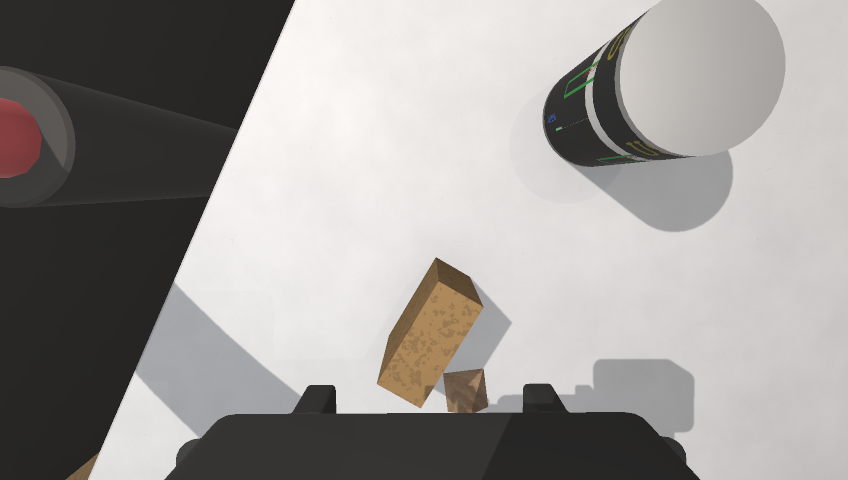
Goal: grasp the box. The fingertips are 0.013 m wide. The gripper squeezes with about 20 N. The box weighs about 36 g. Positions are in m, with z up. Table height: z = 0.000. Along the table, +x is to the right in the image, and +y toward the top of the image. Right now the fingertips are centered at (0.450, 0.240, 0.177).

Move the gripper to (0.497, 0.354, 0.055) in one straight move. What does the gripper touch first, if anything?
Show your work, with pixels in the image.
Path of the gripper's tip: (429, 408) to (514, 102)
Height above the table: 0.177 m to 0.055 m
After 0.131 m, a finger hits the can at (628, 113).
Answer: The can

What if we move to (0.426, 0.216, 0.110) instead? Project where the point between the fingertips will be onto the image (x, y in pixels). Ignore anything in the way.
(377, 386)

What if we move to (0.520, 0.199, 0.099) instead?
(569, 409)
